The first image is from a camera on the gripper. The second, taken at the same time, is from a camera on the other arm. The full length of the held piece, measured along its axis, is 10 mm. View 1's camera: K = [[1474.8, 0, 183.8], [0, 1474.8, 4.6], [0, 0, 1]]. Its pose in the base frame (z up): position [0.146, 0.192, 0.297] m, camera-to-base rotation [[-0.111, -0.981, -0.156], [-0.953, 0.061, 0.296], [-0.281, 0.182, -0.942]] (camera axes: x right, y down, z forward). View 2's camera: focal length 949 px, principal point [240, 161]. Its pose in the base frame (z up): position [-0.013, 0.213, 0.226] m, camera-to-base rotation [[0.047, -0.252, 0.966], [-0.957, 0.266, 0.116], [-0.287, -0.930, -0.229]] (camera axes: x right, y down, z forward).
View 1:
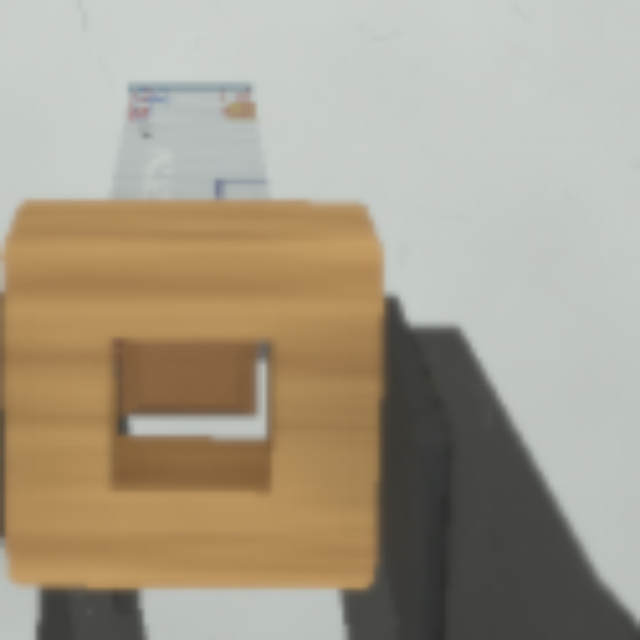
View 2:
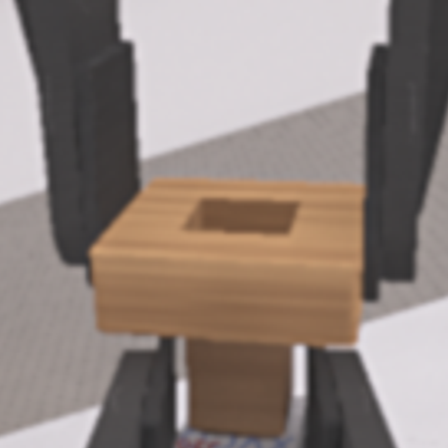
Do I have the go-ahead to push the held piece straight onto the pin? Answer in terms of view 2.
Yes. It's lined up and straight, so push it straight on.
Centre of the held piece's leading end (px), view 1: [191, 365]
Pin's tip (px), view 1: [188, 362]
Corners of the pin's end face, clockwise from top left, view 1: [141, 316], [236, 317], [235, 406], [141, 406]
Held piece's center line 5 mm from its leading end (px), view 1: [191, 391]
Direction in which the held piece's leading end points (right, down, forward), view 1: [0.01, -0.18, 0.98]
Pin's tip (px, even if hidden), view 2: [241, 294]
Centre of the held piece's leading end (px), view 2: [243, 288]
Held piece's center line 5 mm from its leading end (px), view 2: [243, 250]
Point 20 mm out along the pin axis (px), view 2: [239, 138]
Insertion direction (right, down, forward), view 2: [0.01, 0.96, 0.27]
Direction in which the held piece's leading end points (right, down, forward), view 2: [0.01, 0.96, 0.27]
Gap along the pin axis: 1 mm
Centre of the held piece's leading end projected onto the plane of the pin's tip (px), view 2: [243, 294]
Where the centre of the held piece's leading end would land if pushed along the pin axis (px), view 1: [191, 362]
